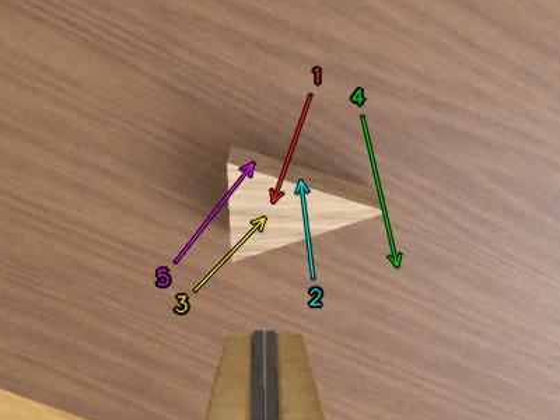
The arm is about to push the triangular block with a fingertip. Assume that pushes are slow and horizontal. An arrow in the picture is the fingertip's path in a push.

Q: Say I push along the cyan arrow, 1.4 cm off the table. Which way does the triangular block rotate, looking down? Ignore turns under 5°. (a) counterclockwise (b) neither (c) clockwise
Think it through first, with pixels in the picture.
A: The push goes from (313, 278) to (300, 181).
In the picture, it goes mostly up.
The center of mass is at (281, 202).
The push's line passes right of the center of mass.
Pushing up, right of the center of mass, turns it counterclockwise.
Answer: a
